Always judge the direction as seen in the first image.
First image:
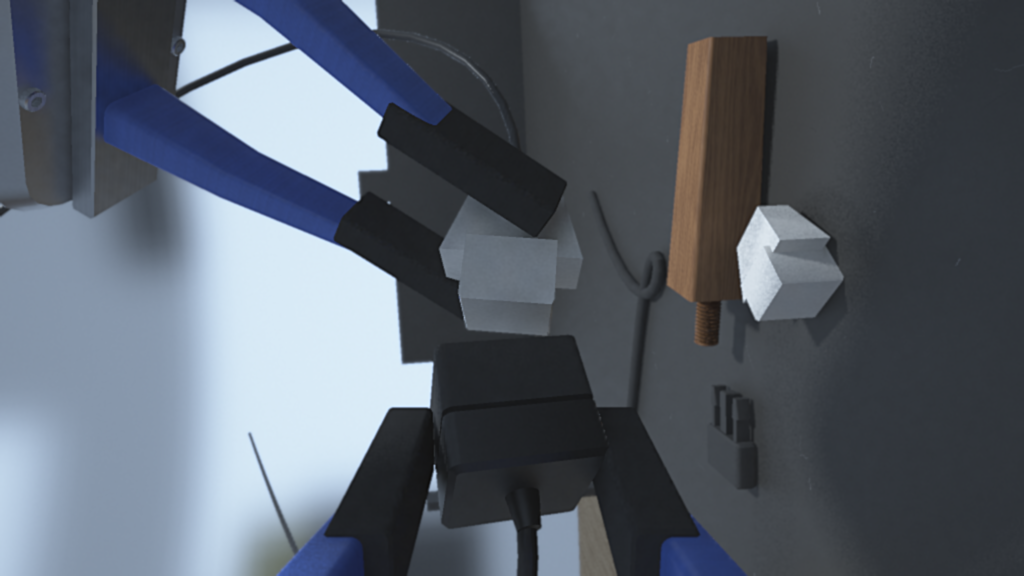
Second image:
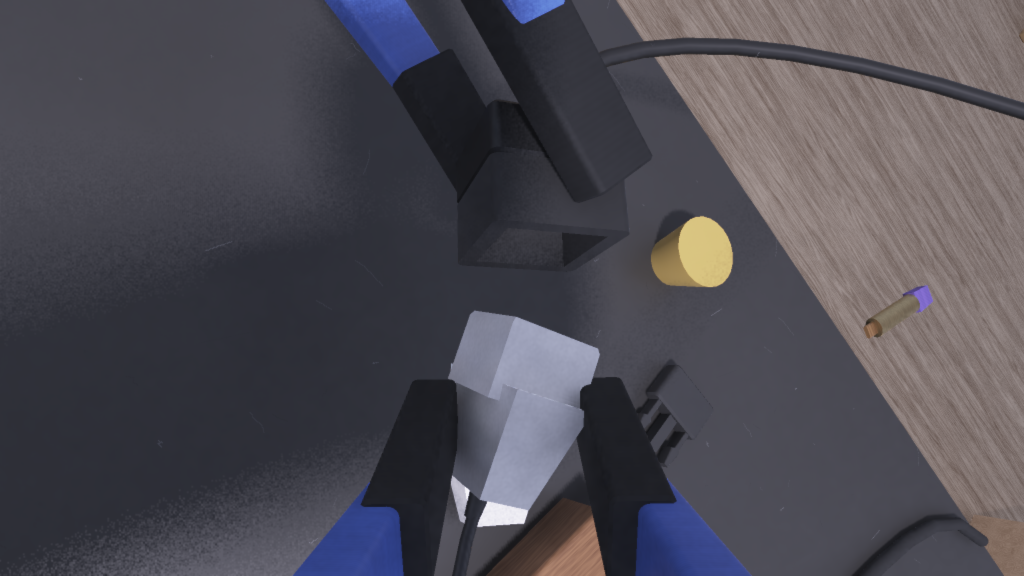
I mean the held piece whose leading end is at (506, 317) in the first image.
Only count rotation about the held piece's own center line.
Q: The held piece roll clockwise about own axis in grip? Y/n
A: no
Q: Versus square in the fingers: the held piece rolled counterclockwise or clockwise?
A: counterclockwise
